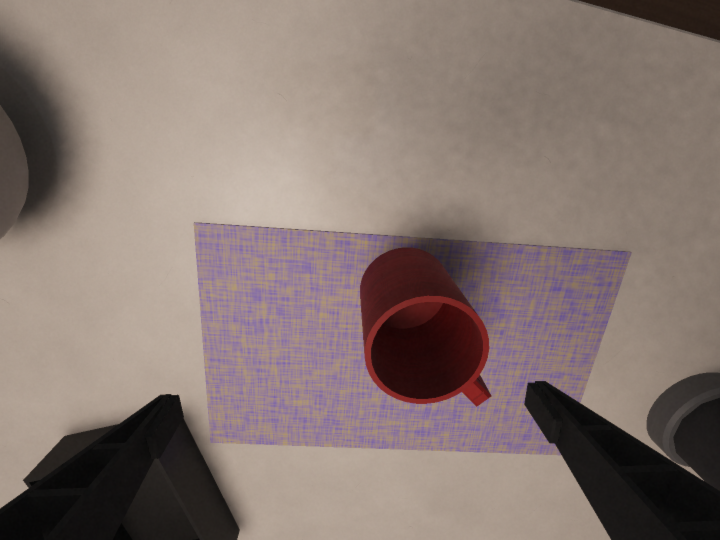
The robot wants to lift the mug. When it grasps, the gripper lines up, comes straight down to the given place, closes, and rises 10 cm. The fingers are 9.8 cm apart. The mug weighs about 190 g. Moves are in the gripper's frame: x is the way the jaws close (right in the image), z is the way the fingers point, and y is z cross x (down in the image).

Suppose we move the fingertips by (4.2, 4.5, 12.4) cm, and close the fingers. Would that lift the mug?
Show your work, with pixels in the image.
Open fingertips: (342, 326) and (494, 321)
Their height above the table: 5.5 cm
Way in: clear.
The fingers overlap it by 3.3 cm from their tips.
Width at the pads: 6.8 cm
Once gripped, the pads press on it head-on.
Weight: about 190 g
Center of mass: (418, 318), 0.5 cm horizontally from the middle of where it's gripped
The pads can hold that.
Answer: Yes

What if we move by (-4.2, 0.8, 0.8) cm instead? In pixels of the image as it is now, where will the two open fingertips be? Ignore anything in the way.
(58, 412) and (376, 401)

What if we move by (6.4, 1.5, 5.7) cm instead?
(388, 338) and (606, 331)

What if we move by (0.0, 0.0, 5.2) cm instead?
(234, 318) and (469, 311)

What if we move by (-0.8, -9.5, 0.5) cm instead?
(67, 17) and (535, 11)

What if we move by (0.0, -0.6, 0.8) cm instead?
(190, 371) and (515, 360)

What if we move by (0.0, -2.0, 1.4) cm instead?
(189, 320) and (513, 310)
